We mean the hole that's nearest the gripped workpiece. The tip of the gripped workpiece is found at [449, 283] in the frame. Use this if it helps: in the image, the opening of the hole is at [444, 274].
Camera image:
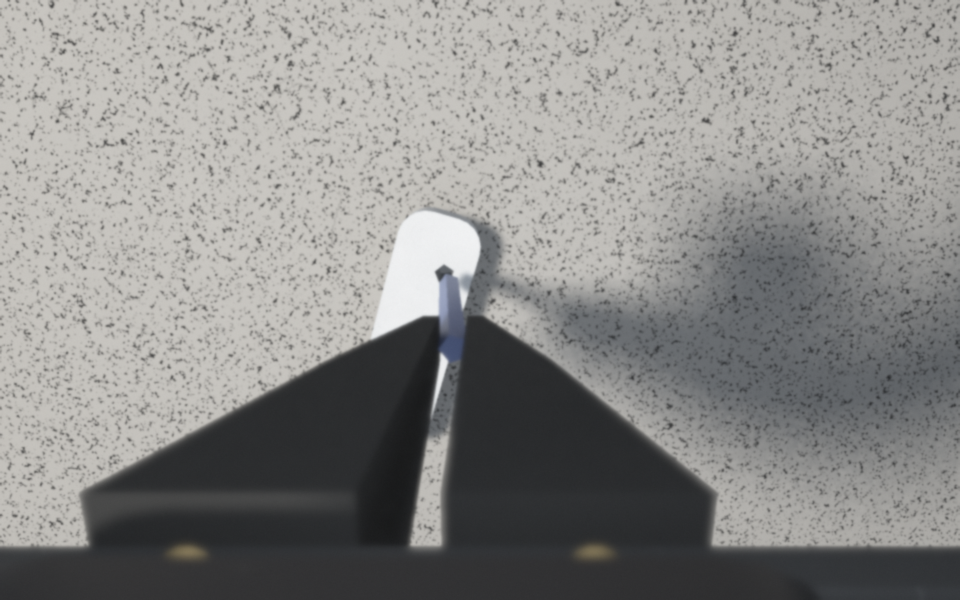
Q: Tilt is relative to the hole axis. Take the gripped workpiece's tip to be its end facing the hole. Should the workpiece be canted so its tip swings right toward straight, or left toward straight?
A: Right

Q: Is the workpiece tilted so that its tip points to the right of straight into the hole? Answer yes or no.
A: no

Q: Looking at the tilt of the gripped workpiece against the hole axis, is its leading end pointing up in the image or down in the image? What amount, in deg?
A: 2 deg up

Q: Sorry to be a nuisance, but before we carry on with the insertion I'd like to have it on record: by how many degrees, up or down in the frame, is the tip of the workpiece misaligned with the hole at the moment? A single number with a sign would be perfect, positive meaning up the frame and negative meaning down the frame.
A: +2°

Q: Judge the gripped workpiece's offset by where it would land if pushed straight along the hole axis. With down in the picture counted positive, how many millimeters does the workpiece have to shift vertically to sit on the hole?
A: -1 mm

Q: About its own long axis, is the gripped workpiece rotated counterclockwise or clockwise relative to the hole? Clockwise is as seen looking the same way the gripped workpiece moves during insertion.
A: Counterclockwise

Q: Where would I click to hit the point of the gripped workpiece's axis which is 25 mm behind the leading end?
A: [450, 300]

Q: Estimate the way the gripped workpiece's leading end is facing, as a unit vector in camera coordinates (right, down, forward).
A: [-0.07, -0.27, 0.96]

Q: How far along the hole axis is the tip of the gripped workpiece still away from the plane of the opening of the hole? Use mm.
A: Hard to tell when looking along the axis: roughly 12 to 35 mm. A look from the side would help.

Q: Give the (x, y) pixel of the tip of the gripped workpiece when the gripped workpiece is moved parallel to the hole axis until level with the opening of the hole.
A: [450, 276]
